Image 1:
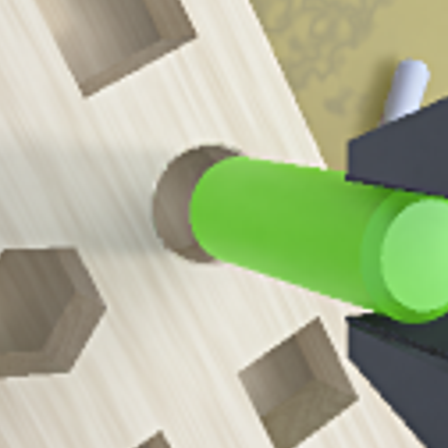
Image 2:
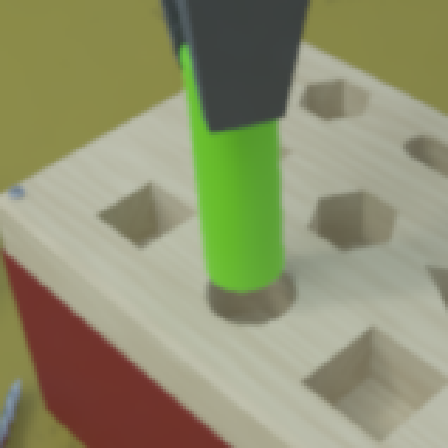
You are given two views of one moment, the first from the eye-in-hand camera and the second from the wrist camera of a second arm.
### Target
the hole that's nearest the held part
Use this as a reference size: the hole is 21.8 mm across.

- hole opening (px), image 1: [209, 204]
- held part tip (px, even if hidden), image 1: [234, 208]
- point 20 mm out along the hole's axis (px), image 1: [256, 216]
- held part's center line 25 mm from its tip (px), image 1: [298, 224]
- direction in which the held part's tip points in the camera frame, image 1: [-0.49, 0.01, 0.87]
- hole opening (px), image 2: [251, 290]
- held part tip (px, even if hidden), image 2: [244, 268]
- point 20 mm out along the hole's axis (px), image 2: [248, 229]
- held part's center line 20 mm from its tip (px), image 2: [240, 204]
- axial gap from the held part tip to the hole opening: 7.9 mm
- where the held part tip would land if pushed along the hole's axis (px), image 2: [246, 292]
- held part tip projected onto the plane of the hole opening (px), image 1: [216, 204]

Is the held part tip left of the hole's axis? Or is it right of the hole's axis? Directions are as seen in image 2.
left

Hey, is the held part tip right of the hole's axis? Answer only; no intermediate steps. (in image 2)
no
